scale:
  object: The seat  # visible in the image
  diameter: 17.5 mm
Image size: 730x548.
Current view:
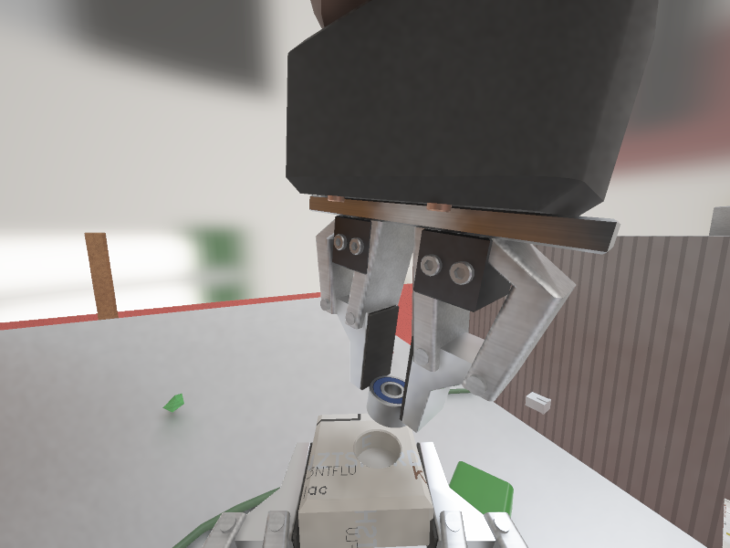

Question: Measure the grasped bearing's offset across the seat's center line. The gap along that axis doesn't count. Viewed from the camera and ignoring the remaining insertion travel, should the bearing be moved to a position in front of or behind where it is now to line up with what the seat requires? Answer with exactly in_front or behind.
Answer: behind
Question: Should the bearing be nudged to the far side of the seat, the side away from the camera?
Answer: Yes
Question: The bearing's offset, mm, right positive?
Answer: 4.5 mm
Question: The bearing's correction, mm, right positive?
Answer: -4.5 mm
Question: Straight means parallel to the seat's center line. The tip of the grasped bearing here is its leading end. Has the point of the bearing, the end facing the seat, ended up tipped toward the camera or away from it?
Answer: Away from it
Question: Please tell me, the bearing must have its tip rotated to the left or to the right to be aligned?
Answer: To the right.
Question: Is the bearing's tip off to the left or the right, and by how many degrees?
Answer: The left, 8°
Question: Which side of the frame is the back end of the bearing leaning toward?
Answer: Right
